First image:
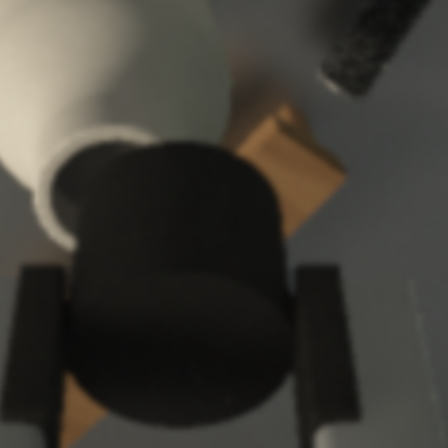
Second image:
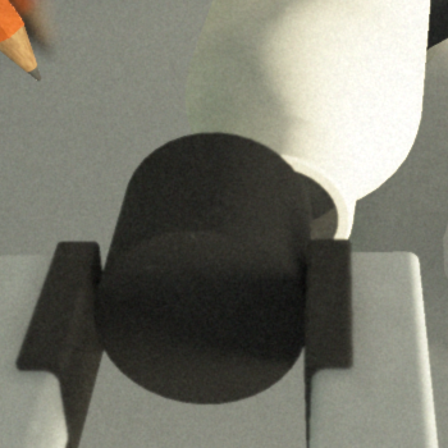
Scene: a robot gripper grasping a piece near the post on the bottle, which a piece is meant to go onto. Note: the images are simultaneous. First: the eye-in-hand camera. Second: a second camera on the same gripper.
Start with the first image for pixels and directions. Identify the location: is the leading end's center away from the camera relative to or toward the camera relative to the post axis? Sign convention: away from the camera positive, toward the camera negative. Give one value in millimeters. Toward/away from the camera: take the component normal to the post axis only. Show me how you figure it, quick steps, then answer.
The first image: leading end at (179, 219), post at (115, 196)
The second image: leading end at (217, 214), post at (278, 216)
Let g be the gap along the axis, d the offset away from the first image's camera, and s the offset to the right in the first image
s ≈ 7.8 mm
In the first image it looks 3.9 mm out along the axis: 0.52 g + 0.85 d - 0.04 s = 3.9
In the second image it looks 1.6 mm out along the axis: 0.63 g - 0.74 d + 0.24 s = 1.6
Solving: g = 3.1 mm, d = 3.0 mm
=> 3.0
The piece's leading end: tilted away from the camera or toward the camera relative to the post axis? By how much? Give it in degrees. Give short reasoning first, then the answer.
Leading end at (179, 219)
20 mm back along its center line: (179, 324)
If it were straight, that would be at (196, 308)
The difference has a component of 14.4 px away from the camera
At about 6.6 px/mm, that's 14.4 / 6.6 = 2.2 mm
Its tail end leans asin(2.2 / 20) = 6° that way, so its leading end points toward the camera
=> toward, 6°
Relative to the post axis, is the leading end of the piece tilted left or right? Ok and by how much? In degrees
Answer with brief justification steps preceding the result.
Leading end at (179, 219)
20 mm back along its center line: (179, 324)
If it were straight, that would be at (196, 308)
The difference has a component of 19.0 px left
At about 8.63 px/mm, that's 19.0 / 8.63 = 2.2 mm
Its tail end leans asin(2.2 / 20) = 6° that way, so its leading end points right
=> right, 6°
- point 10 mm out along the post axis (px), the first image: (119, 237)
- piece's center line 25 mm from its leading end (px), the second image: (201, 320)
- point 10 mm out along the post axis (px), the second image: (268, 261)
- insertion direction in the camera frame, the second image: [0.12, -0.62, 0.78]
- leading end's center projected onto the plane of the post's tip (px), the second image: (221, 201)
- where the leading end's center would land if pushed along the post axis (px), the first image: (177, 207)
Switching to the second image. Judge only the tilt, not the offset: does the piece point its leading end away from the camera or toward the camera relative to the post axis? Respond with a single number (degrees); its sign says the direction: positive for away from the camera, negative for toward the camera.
8
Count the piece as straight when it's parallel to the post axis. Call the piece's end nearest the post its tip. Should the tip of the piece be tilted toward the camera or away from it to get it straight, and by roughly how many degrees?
Toward the camera, 8°
